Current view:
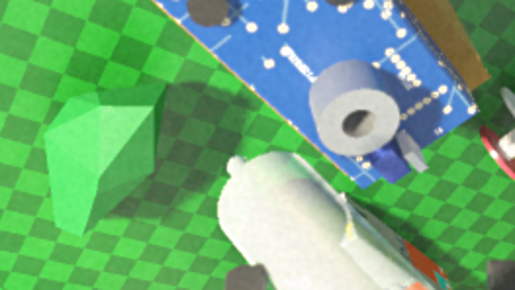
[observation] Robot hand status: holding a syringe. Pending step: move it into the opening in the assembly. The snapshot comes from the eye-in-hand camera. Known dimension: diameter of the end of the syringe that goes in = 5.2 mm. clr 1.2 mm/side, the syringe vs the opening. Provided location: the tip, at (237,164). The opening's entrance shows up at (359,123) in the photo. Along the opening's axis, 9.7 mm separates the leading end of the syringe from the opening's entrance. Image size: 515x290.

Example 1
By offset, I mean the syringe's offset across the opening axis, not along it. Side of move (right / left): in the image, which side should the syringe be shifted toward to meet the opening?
Right
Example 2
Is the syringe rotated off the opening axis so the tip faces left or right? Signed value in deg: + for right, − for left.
-21
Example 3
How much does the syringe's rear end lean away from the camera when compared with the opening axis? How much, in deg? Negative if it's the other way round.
-2
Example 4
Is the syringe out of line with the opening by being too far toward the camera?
Yes
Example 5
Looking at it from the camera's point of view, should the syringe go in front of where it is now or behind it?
behind
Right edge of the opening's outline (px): (376,119)
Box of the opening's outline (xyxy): [341, 109, 376, 137]
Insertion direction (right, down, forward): [-0.24, -0.74, 0.63]
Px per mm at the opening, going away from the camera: 3.6
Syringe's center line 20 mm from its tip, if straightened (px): (250,239)
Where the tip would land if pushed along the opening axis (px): (231,133)
